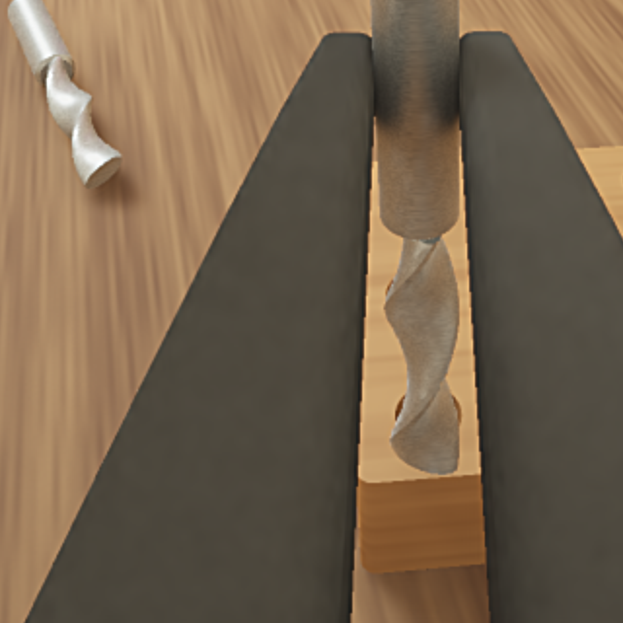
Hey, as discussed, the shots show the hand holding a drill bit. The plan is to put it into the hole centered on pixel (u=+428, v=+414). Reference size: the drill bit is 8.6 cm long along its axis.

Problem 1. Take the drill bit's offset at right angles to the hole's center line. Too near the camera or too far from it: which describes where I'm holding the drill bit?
Too near the camera.
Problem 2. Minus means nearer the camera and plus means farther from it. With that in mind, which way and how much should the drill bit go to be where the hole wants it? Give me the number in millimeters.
+11.1 mm
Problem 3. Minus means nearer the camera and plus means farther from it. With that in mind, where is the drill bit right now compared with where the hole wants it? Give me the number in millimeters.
-11.1 mm
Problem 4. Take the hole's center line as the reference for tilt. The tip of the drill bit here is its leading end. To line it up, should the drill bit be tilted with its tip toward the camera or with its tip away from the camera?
Tilt it 2° with its tip away from the camera.
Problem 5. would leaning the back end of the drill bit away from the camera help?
no
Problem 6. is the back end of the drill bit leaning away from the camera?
yes
